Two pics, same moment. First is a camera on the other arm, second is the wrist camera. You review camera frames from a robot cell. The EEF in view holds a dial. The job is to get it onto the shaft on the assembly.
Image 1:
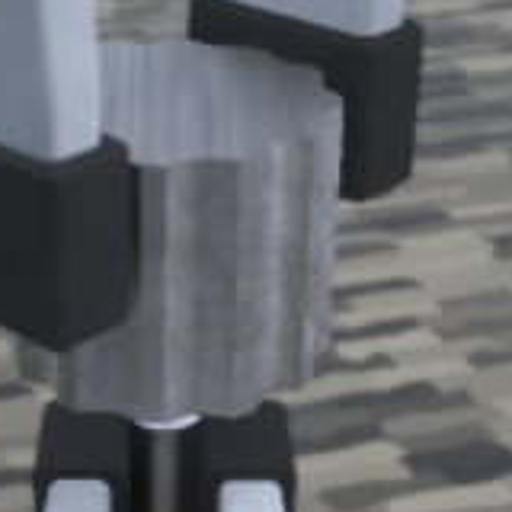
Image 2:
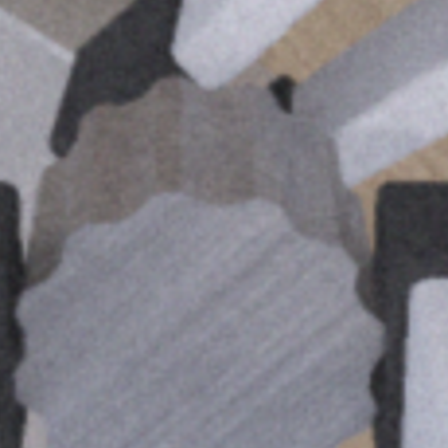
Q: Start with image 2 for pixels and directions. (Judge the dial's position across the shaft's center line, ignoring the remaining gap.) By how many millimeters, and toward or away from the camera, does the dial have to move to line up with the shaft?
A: 2 mm away from the camera.
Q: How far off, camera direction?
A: 2 mm too close to the camera.
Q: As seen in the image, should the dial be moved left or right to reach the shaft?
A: Left
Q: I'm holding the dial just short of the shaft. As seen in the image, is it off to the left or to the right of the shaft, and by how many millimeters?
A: To the right, 2 mm
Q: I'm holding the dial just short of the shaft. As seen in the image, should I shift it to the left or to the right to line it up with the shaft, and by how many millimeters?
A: To the left, 2 mm
